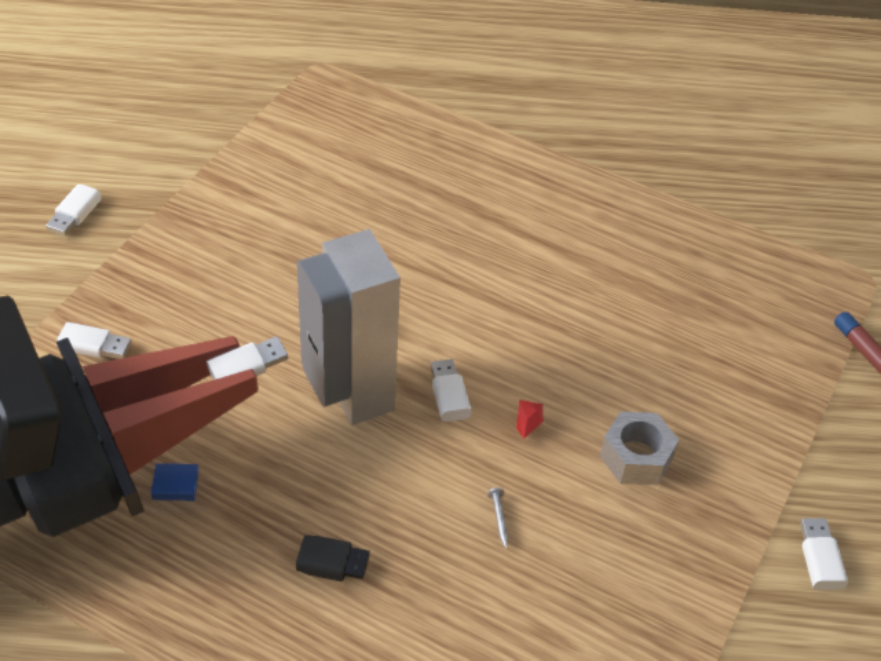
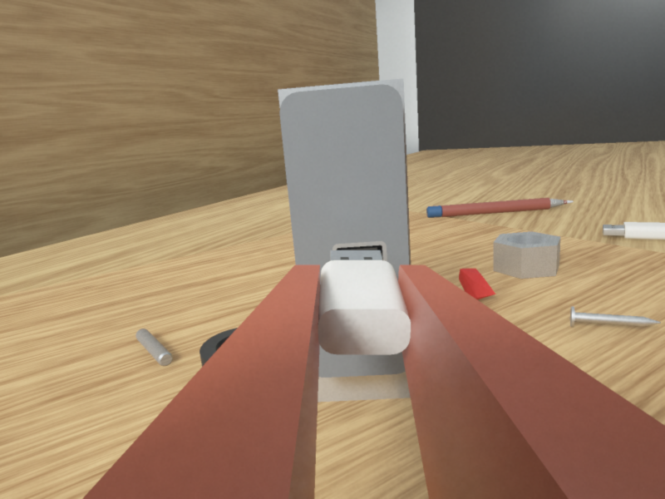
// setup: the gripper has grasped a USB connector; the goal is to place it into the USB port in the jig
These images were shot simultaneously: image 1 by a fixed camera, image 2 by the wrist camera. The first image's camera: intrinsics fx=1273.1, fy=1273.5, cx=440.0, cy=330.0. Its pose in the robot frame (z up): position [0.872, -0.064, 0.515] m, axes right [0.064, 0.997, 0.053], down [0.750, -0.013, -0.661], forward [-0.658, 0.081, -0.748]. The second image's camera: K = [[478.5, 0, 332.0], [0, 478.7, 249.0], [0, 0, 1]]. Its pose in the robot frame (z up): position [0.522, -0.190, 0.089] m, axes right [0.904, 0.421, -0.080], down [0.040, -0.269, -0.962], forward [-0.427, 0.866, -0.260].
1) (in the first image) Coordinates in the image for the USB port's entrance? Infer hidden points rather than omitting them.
[313, 344]
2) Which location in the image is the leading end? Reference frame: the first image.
[283, 347]
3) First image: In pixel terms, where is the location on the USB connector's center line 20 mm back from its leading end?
[243, 363]
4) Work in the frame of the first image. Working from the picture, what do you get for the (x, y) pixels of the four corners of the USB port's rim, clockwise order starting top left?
[308, 332], [318, 350], [318, 356], [308, 338]
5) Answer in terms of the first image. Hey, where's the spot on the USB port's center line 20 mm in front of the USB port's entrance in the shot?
[273, 357]
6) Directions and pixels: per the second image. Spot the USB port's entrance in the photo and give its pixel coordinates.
[359, 255]
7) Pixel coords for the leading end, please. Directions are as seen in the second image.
[355, 258]
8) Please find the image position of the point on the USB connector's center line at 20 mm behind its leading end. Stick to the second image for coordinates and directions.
[359, 294]
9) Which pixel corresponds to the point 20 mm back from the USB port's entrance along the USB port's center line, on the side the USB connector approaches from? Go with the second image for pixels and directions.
[360, 279]
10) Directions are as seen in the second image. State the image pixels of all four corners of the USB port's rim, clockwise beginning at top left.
[336, 247], [382, 244], [383, 262], [337, 265]
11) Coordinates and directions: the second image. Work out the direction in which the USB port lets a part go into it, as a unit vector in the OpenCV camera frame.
[0.05, -0.26, 0.96]
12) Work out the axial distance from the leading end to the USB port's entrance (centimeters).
1.48
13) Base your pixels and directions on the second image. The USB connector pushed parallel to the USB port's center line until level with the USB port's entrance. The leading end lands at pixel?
[355, 243]
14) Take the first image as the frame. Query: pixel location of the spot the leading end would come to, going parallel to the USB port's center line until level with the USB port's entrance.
[312, 338]
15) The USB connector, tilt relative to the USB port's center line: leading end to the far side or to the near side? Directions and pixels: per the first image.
Near side
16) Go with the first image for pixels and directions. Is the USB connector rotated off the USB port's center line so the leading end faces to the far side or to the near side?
Near side
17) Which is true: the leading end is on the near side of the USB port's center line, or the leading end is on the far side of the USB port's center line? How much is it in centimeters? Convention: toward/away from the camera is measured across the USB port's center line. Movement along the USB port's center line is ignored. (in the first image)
0.20 cm to the near side
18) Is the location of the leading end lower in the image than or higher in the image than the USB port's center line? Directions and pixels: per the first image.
Higher
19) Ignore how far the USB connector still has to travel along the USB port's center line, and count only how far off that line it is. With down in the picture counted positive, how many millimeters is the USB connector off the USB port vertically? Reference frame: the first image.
-3.0 mm
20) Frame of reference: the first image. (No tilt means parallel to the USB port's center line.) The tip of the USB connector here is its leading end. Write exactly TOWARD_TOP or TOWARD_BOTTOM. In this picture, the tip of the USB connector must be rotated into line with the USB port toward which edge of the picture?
TOWARD_BOTTOM
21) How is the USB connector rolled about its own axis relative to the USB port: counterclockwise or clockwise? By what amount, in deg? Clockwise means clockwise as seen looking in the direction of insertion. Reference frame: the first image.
4.7 deg clockwise
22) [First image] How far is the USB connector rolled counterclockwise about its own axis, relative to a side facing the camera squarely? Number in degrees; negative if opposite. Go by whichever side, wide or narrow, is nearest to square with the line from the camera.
33.6
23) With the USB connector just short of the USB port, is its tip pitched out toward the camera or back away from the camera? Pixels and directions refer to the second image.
Out toward the camera
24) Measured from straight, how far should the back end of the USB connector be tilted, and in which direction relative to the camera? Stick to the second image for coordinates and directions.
4.4°, toward the camera
